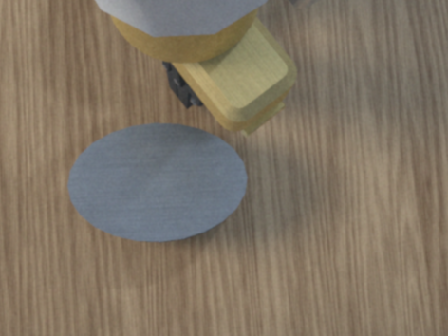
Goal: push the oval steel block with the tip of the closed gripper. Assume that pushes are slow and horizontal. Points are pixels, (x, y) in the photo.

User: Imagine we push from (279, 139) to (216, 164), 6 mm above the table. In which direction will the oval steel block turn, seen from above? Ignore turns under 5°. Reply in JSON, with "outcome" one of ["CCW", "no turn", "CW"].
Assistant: {"outcome": "no turn"}

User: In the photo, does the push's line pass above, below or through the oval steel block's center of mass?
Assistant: Through it

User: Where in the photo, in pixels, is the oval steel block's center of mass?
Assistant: (159, 184)
